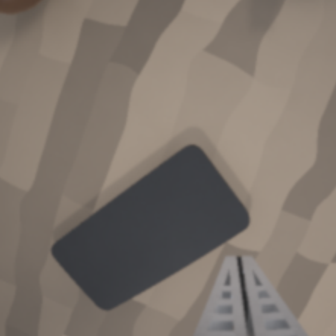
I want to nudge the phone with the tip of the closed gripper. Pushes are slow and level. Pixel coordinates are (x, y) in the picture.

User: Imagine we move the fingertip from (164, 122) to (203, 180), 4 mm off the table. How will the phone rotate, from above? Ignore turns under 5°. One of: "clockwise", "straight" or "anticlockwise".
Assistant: clockwise

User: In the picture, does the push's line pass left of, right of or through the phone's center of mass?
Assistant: Right of it

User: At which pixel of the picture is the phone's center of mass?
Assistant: (142, 237)

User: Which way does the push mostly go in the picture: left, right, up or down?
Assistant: down
